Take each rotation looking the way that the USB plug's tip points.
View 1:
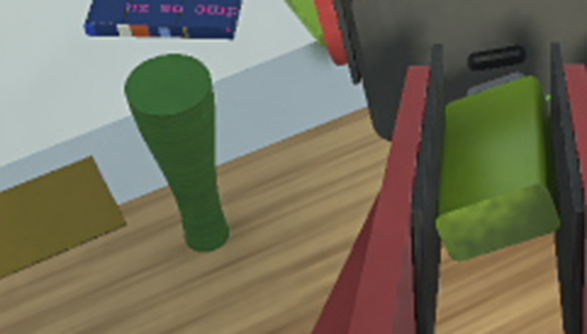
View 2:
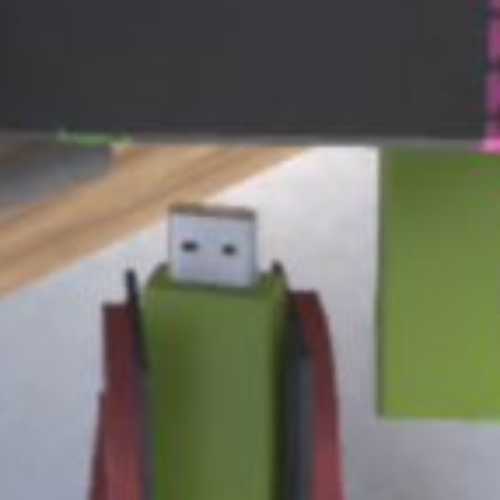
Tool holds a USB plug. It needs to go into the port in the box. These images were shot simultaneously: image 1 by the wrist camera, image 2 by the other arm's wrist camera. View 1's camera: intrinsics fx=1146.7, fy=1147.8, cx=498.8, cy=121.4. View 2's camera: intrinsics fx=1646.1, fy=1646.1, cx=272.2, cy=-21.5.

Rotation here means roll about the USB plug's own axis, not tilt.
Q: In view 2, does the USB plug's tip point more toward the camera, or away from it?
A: Toward
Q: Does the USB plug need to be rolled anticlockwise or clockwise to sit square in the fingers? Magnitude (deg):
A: 20° clockwise
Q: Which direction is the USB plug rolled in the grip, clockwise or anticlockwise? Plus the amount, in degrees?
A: 20° anticlockwise
